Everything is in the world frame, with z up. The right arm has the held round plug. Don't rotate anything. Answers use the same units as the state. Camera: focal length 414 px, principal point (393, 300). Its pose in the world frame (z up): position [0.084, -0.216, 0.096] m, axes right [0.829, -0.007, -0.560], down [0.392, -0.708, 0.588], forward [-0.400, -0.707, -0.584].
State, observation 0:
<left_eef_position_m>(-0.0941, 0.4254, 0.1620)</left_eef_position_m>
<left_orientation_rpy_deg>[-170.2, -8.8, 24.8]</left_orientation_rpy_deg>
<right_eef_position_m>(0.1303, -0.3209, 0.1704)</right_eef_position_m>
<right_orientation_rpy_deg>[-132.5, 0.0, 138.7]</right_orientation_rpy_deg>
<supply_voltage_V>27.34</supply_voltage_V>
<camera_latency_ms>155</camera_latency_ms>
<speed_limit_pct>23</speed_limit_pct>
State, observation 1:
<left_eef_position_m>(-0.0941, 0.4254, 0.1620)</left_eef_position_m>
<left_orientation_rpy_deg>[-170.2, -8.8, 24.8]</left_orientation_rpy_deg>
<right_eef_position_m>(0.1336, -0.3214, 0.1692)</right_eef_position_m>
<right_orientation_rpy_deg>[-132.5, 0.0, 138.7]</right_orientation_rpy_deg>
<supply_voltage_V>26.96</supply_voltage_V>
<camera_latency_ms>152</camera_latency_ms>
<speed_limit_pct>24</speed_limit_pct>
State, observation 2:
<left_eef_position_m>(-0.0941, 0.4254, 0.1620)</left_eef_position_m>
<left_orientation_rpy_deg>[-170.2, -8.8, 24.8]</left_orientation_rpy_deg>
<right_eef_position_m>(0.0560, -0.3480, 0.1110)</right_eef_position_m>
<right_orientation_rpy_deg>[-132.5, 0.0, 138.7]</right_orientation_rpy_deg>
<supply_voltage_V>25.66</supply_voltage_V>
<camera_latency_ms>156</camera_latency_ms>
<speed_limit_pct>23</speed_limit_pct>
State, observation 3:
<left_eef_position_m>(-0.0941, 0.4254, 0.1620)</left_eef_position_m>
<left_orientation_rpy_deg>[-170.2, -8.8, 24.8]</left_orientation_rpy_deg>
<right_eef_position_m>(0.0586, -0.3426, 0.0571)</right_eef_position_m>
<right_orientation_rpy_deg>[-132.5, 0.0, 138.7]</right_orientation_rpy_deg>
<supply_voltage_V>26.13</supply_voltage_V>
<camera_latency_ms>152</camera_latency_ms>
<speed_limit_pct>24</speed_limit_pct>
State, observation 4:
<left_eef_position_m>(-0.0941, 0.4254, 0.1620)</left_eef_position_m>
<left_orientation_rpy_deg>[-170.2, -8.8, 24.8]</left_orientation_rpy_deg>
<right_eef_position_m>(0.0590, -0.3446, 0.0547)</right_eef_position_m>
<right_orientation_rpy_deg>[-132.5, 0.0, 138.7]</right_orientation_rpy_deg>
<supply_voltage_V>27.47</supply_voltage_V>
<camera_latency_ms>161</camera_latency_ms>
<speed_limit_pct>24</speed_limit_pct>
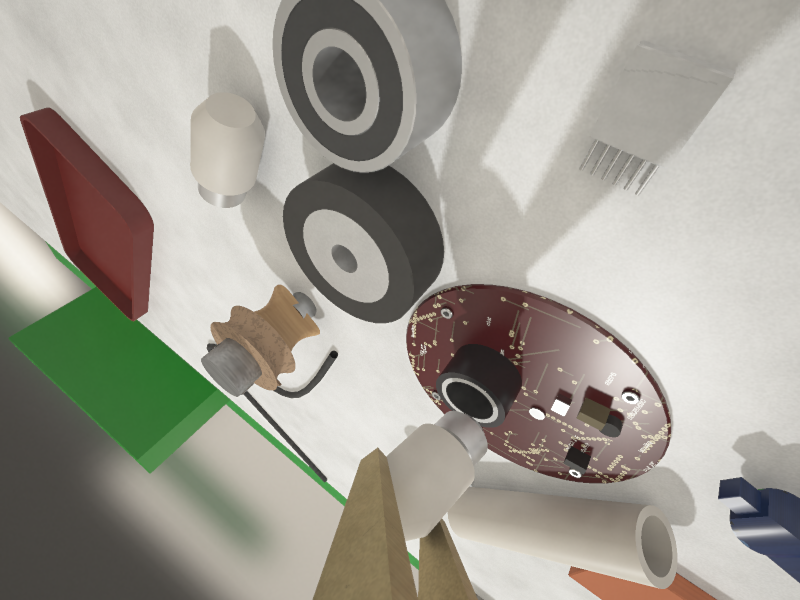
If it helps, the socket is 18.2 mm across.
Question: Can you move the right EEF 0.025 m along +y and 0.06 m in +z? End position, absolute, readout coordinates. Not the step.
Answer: (0.0590, -0.3196, 0.1147)
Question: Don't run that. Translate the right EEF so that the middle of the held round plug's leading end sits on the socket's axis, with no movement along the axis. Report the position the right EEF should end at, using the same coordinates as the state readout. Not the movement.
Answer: (0.0545, -0.3413, 0.0547)
